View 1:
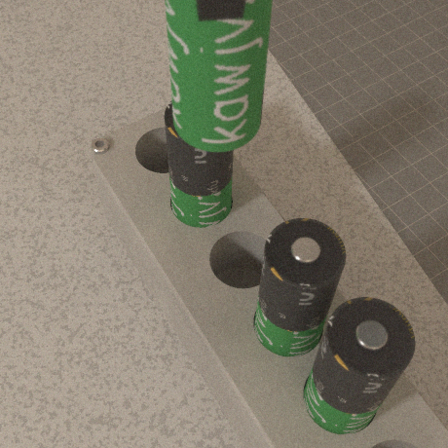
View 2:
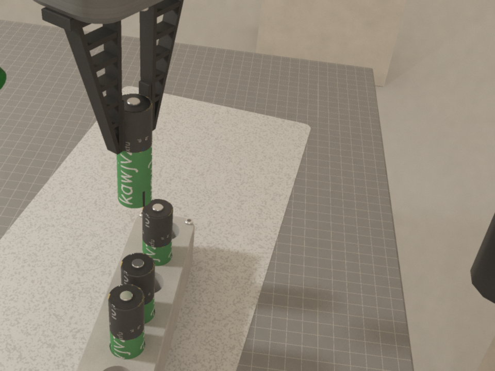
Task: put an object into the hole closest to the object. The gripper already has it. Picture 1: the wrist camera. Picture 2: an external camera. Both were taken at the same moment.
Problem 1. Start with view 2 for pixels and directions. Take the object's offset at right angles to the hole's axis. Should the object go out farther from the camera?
No

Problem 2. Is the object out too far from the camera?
Yes

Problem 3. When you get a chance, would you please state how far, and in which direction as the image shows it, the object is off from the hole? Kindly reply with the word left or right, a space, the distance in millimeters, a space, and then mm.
left 8 mm
